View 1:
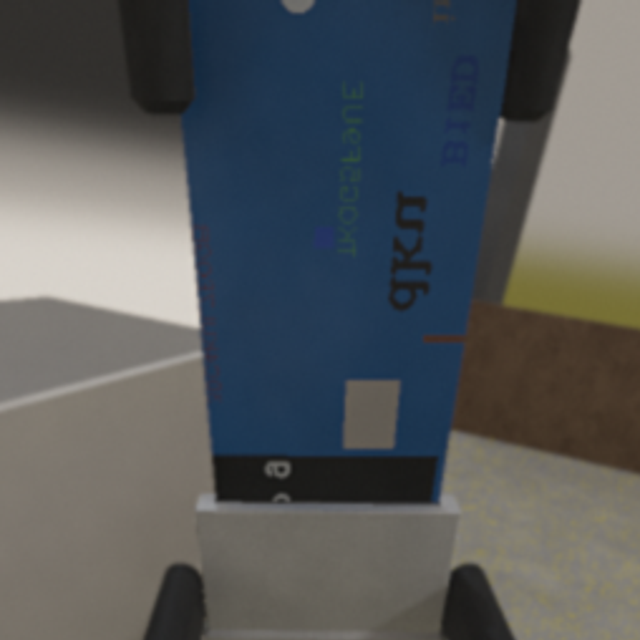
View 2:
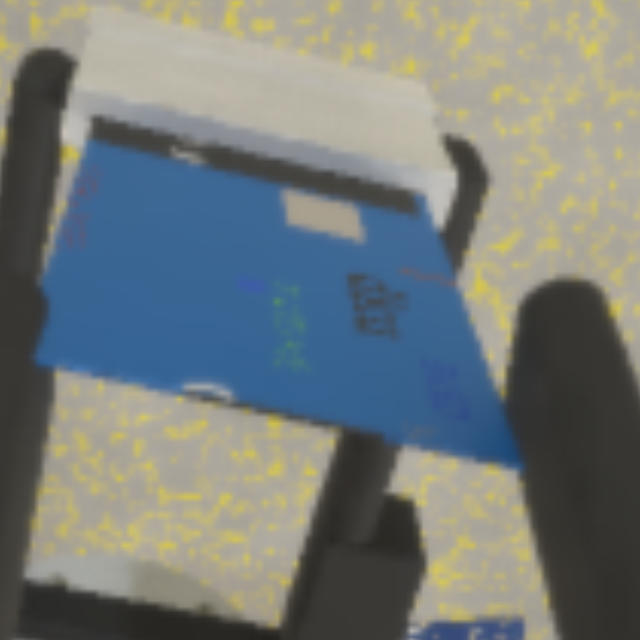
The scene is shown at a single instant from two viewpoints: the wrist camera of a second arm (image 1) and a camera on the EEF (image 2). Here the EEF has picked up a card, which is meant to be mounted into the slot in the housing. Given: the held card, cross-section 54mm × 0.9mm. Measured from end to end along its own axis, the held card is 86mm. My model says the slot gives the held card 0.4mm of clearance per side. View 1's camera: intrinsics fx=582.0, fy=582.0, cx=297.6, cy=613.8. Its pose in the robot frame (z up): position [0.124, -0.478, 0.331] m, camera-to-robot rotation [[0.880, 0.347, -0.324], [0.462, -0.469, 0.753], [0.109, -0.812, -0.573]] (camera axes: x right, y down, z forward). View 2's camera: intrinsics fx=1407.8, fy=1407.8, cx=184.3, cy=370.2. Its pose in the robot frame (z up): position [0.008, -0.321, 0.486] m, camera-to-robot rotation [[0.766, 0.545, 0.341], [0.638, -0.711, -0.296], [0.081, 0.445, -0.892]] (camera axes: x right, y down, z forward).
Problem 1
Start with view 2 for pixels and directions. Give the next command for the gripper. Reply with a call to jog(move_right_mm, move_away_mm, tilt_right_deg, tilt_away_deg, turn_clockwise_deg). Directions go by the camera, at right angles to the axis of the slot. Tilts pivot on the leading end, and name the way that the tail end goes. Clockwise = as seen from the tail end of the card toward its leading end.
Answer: jog(0.0, 0.1, 0, 0, 0)

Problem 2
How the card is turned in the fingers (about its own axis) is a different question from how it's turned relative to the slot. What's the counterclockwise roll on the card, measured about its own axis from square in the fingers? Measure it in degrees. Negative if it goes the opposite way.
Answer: -12.9
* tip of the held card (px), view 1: (327, 501)
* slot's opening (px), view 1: (327, 502)
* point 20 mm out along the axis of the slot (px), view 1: (329, 419)
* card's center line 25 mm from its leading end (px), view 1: (330, 395)
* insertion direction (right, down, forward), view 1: [0.00, 0.81, 0.59]
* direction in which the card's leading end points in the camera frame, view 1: [0.00, 0.81, 0.59]
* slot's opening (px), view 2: (259, 160)
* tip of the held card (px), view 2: (259, 159)
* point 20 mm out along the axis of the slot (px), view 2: (262, 202)
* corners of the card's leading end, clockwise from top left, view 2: (101, 119), (416, 193), (414, 199), (100, 124)
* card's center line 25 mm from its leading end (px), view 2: (263, 213)
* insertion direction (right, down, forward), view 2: [0.03, -0.44, 0.90]
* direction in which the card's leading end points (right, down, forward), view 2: [0.03, -0.44, 0.90]
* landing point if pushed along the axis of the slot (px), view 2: (259, 159)
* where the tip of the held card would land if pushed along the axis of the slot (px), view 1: (327, 502)
